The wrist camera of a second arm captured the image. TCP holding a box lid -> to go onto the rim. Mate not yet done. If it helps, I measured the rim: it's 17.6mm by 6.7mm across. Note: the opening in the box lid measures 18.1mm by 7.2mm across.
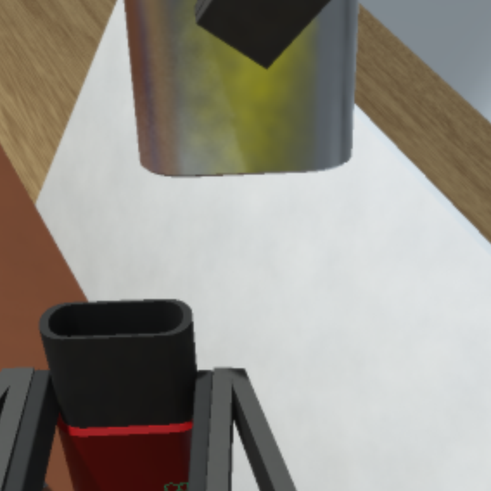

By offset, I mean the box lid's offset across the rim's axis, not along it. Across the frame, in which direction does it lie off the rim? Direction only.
right
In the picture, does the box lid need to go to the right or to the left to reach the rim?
It needs to go to the left.
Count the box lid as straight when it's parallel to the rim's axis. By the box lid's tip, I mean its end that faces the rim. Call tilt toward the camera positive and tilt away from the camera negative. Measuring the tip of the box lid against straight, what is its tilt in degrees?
+10°
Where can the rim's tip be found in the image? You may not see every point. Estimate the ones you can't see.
(116, 318)
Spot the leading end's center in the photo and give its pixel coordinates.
(246, 158)
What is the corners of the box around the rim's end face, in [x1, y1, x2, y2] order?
[38, 298, 192, 339]
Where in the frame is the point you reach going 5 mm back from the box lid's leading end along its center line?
(244, 107)
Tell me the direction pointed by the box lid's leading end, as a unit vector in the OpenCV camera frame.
[0.01, 0.84, 0.55]
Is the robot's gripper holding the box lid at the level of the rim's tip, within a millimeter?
No
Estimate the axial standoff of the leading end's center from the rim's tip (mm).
19.5
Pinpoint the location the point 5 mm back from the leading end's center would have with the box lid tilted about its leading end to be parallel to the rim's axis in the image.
(245, 111)
